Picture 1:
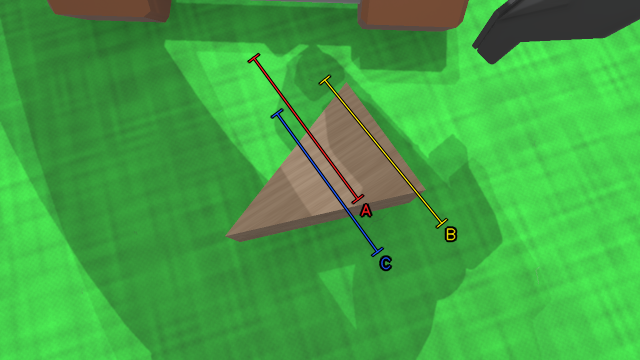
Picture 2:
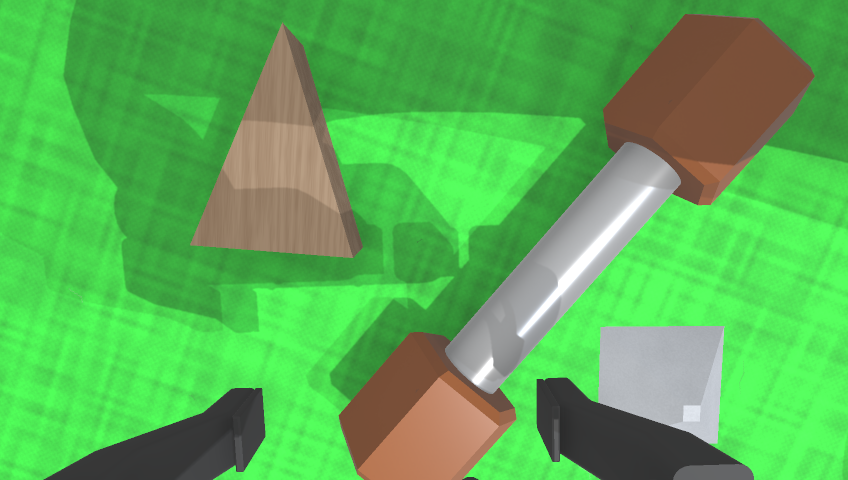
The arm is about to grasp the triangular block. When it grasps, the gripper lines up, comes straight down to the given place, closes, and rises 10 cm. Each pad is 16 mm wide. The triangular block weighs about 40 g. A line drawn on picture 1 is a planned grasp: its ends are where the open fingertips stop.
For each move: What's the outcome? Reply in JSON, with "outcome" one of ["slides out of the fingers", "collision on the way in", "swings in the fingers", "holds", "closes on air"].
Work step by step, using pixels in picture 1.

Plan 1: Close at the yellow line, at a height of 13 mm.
Open fingertips: [324, 79] and [441, 223]
Way in: clear.
The fingers overlap it by 17 mm from their tips.
Width at the pads: 56 mm
Once gripped, the pads press on it head-on.
Weight: about 40 g
Center of mass: [332, 175], 24 mm horizontally from the middle of where it's gripped
The pads can hold that.
Answer: {"outcome": "holds"}
